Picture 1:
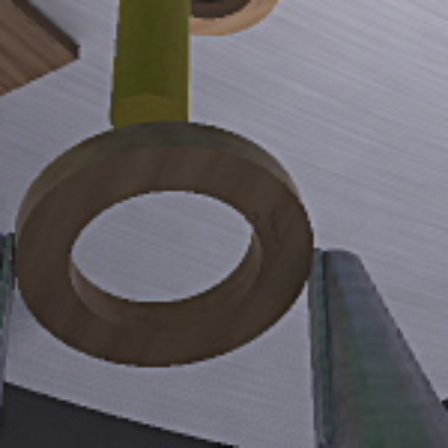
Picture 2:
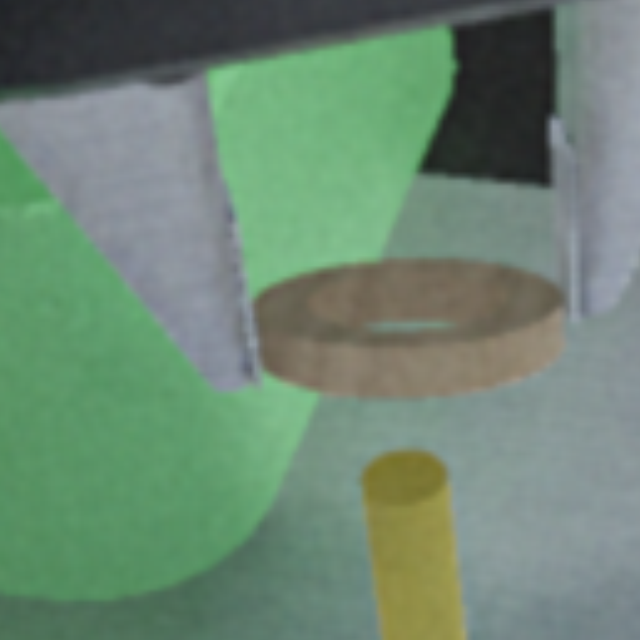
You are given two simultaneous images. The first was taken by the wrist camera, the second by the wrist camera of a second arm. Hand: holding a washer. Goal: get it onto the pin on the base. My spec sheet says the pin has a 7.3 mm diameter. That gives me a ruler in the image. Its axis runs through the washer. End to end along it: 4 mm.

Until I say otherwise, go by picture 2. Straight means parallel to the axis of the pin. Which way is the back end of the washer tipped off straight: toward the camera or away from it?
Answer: The back end is tipped away from the camera.
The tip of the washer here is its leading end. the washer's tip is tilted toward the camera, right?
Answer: yes
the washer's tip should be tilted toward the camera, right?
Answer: no
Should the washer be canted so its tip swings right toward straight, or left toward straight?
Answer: Right
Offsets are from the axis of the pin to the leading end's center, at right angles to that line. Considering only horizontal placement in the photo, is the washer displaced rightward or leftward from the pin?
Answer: It's displaced rightward.
